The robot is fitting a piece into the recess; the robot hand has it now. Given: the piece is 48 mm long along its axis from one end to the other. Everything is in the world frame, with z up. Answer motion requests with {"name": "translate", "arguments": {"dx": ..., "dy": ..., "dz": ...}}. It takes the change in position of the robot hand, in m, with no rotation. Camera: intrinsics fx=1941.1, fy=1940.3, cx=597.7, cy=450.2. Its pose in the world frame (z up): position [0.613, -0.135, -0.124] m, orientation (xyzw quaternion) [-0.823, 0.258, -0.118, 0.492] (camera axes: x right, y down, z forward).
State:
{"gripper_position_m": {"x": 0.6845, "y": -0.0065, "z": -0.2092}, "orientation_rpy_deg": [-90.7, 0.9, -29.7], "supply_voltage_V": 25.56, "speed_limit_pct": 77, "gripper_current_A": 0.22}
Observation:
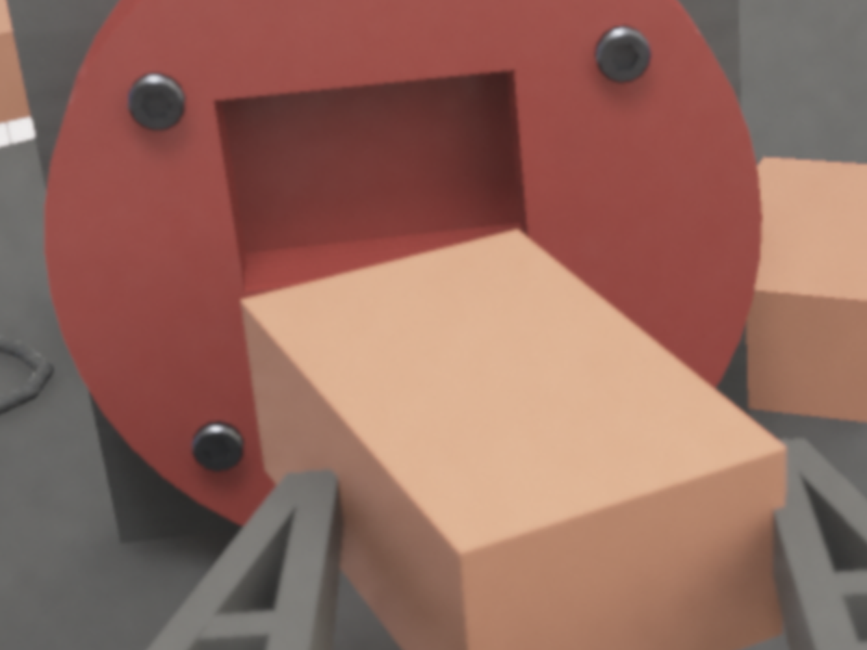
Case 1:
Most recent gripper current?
0.22 A
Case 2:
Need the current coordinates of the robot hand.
{"x": 0.6845, "y": -0.0065, "z": -0.2092}
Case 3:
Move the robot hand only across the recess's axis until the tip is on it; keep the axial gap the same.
{"name": "translate", "arguments": {"dx": 0.0004, "dy": -0.0002, "dz": 0.0043}}
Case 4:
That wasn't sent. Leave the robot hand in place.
{"name": "translate", "arguments": {"dx": 0.0000, "dy": 0.0000, "dz": 0.0000}}
